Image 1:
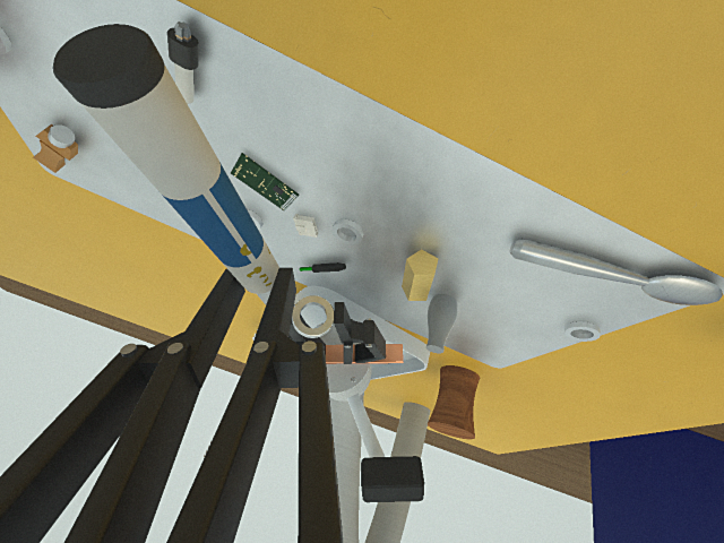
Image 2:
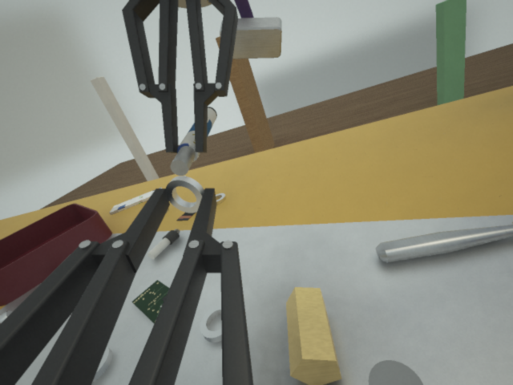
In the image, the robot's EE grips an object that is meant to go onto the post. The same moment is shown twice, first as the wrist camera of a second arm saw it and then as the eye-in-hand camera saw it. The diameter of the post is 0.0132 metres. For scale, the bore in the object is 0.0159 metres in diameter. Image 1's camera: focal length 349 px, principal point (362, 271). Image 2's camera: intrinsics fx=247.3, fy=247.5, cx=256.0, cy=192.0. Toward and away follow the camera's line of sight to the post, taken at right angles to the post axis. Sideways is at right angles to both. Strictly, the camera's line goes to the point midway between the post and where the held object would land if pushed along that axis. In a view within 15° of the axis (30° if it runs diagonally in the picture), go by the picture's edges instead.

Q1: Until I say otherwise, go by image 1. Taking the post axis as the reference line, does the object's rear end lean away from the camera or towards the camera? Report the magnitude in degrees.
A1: 7 degrees away
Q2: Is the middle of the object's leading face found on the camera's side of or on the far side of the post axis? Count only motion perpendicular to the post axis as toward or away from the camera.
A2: camera's side
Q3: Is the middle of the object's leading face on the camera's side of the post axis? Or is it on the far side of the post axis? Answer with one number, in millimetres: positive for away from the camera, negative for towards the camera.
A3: -8.2
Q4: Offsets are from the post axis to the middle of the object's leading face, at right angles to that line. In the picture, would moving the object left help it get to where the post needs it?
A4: Yes
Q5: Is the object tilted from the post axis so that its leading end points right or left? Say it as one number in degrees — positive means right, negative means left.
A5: 10
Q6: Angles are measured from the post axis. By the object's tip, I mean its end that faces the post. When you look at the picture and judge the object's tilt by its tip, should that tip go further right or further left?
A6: The tip should go further left.
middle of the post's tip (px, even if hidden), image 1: (275, 295)
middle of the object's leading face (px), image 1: (313, 315)
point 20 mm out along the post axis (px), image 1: (284, 308)
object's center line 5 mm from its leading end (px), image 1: (313, 317)
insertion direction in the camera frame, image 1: [-0.03, -0.42, -0.91]
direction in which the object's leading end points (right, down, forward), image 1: [0.18, -0.41, -0.90]
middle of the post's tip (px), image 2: (179, 168)
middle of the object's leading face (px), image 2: (187, 192)
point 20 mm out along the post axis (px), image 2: (171, 182)
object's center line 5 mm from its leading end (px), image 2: (184, 197)
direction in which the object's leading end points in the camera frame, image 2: [0.23, -0.57, 0.79]
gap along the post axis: 31.8 mm
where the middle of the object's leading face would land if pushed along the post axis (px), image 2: (198, 167)
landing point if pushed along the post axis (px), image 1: (303, 295)
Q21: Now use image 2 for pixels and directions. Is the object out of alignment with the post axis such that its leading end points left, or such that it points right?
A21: right
